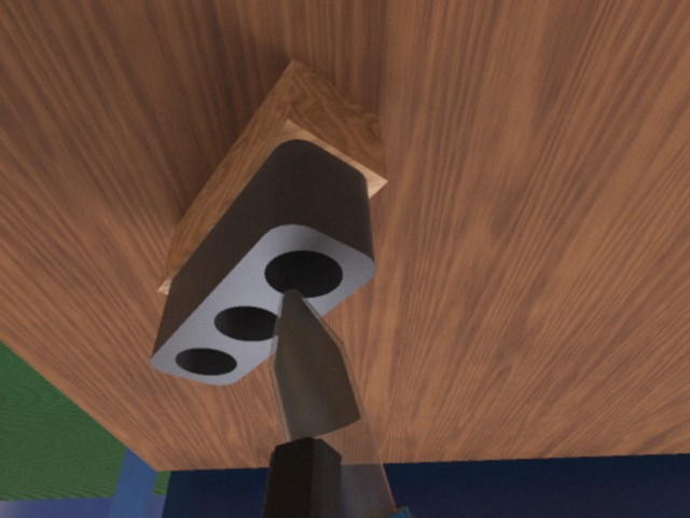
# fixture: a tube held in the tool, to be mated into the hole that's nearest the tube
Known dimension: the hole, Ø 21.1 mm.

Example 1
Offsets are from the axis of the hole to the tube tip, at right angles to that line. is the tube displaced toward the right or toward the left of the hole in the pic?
toward the left
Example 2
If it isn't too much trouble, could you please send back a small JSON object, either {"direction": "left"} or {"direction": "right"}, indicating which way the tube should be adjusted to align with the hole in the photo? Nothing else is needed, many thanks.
{"direction": "right"}
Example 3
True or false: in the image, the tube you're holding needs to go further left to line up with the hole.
False
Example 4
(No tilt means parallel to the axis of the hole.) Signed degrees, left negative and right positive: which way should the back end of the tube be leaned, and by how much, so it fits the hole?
-16°
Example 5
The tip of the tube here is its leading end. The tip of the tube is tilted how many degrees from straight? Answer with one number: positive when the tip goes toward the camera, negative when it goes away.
+10°
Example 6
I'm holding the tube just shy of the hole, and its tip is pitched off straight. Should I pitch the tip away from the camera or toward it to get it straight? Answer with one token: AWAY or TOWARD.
AWAY
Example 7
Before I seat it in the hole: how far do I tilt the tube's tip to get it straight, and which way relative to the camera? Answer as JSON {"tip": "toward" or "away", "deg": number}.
{"tip": "away", "deg": 10}
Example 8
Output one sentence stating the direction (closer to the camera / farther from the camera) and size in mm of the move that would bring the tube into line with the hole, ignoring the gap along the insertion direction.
Move it 5.7 mm closer to the camera.
